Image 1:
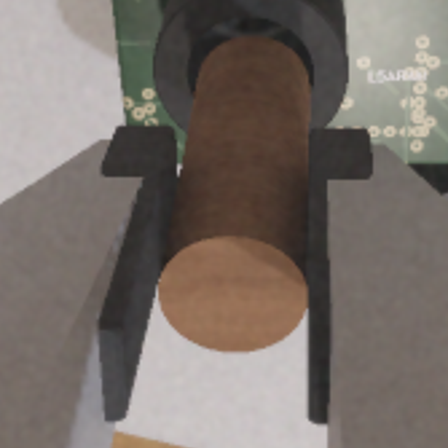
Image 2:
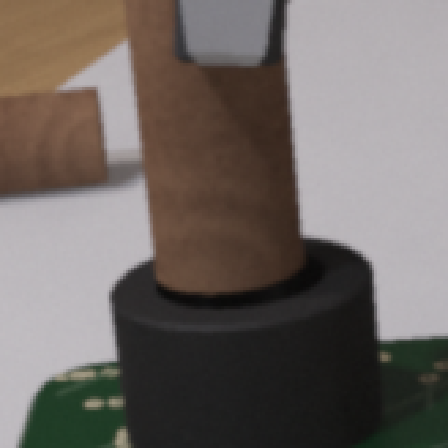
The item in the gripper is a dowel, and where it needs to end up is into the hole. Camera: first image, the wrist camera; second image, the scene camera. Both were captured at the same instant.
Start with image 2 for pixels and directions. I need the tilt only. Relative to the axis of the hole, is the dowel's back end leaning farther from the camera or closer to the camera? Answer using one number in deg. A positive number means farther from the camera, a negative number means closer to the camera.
0
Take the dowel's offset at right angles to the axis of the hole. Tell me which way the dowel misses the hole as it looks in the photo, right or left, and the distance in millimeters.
Left, 0.8 millimeters
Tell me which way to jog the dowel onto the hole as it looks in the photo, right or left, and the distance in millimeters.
Right, 0.8 millimeters
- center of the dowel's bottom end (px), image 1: (253, 86)
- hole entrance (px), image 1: (250, 74)
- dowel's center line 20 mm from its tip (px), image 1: (244, 175)
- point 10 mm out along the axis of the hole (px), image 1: (246, 115)
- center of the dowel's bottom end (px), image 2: (230, 266)
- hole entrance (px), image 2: (240, 278)
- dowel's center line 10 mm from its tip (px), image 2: (219, 161)
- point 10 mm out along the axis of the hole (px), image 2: (229, 174)
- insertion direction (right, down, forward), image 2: [0.12, 0.88, 0.45]
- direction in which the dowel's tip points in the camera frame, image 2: [0.12, 0.88, 0.45]
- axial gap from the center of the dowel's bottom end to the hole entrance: 1.4 mm
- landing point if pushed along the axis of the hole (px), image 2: (231, 280)
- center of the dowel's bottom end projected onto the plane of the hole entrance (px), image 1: (253, 80)
